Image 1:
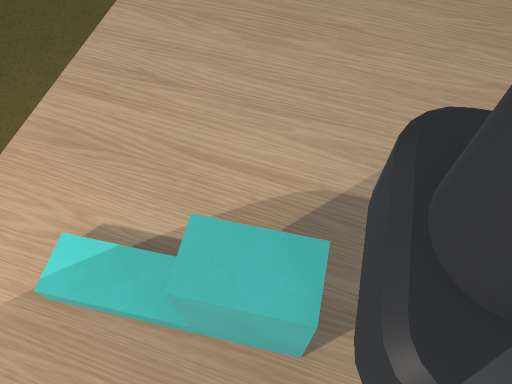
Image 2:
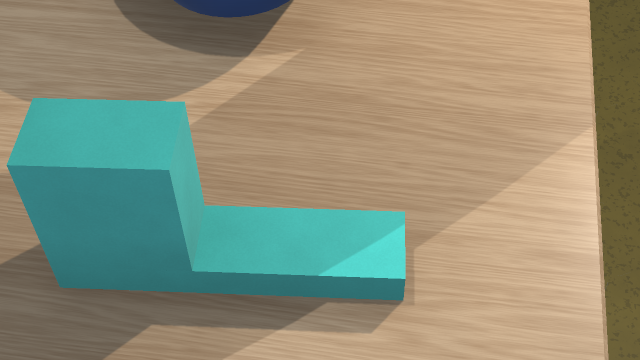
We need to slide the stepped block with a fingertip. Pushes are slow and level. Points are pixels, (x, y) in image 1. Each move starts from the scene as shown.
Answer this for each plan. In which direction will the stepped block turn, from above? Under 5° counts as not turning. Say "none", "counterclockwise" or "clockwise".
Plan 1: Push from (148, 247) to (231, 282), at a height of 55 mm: none
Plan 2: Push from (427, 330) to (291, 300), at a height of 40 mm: none
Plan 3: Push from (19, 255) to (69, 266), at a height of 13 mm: none
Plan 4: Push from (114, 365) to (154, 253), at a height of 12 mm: clockwise
